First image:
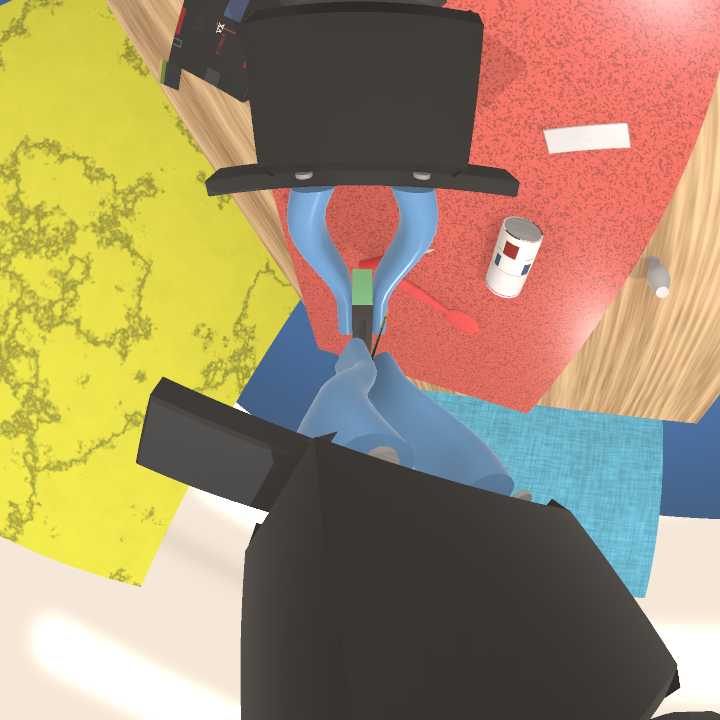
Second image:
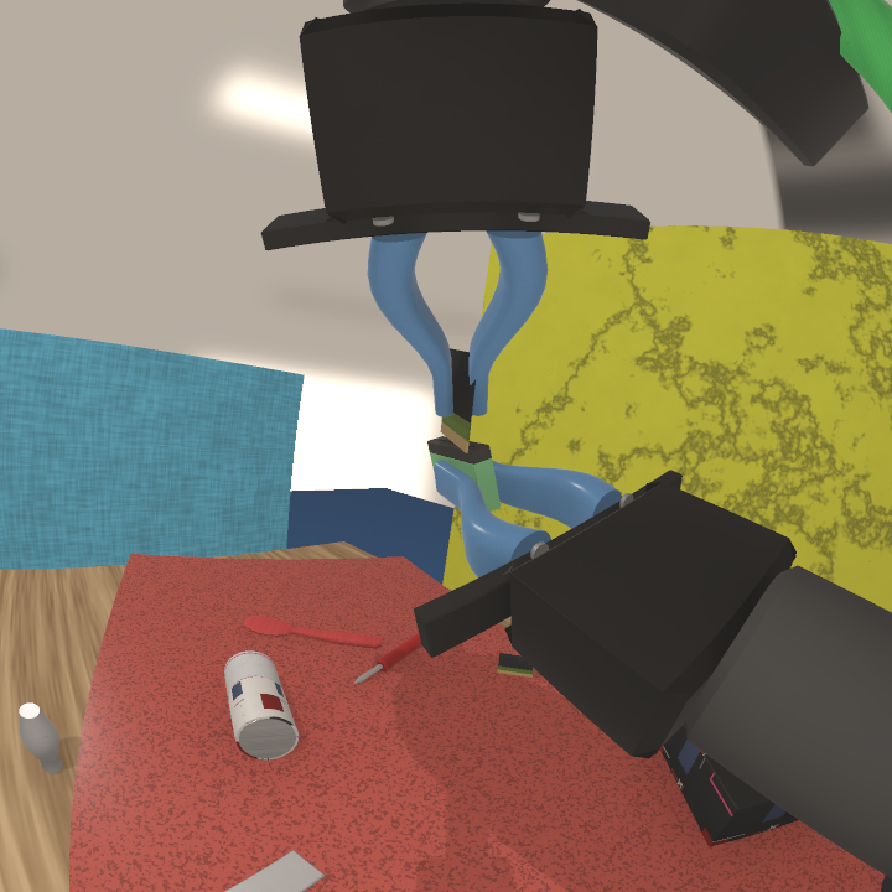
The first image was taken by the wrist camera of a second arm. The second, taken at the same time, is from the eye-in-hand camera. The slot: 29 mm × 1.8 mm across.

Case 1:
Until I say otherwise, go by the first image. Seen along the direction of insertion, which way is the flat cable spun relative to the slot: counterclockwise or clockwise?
It's spun clockwise.
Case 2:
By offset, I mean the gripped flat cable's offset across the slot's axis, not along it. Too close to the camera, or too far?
Too close.
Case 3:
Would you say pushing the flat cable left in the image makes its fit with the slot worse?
No
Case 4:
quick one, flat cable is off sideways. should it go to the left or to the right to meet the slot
to the left
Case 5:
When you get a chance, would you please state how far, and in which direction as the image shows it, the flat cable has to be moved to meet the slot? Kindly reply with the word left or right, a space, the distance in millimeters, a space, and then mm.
left 6 mm
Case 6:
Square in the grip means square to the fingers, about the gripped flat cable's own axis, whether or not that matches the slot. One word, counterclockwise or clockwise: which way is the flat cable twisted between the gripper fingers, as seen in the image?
counterclockwise
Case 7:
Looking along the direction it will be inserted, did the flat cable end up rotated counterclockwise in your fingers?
Yes
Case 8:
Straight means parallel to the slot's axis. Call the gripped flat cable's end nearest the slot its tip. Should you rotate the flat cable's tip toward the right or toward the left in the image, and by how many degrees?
Toward the left, 14.2°
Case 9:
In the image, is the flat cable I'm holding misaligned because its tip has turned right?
Yes
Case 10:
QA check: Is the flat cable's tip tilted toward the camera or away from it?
The tip is tilted 10.9° away from the camera.
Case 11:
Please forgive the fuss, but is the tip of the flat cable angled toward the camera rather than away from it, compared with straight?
No
